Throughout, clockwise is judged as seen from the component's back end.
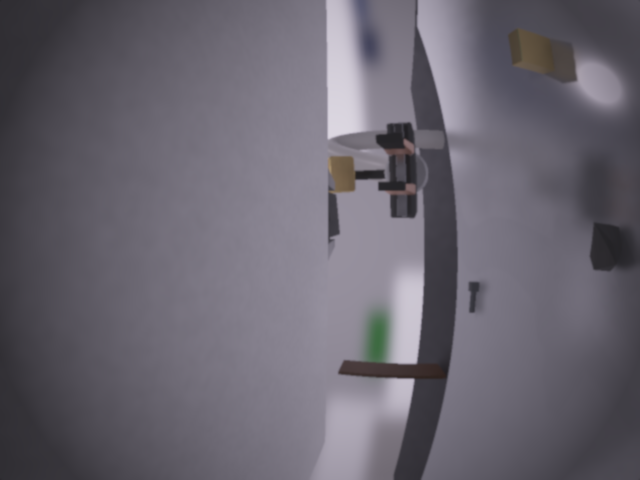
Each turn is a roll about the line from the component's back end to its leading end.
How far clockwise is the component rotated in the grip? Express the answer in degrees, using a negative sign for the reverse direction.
-6
